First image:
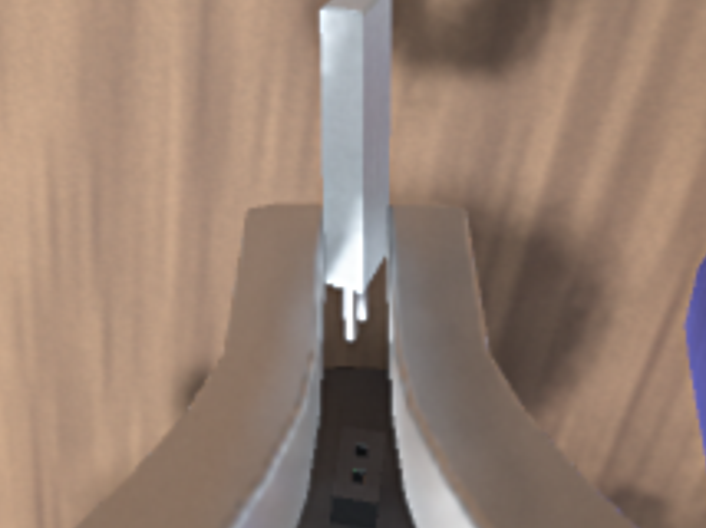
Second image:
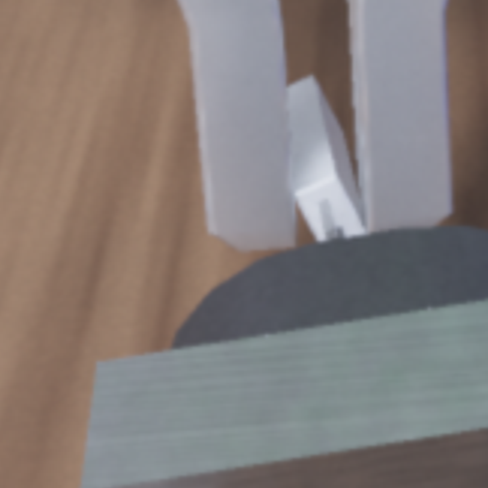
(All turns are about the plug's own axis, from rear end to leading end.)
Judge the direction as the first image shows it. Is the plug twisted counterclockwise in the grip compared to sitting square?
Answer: no
